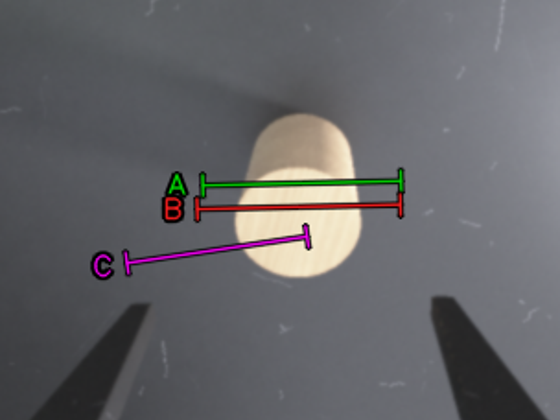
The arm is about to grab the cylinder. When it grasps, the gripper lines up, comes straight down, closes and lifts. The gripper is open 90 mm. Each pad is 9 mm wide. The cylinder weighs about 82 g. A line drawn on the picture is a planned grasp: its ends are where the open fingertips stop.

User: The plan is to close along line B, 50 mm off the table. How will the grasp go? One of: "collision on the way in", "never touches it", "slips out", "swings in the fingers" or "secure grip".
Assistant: secure grip
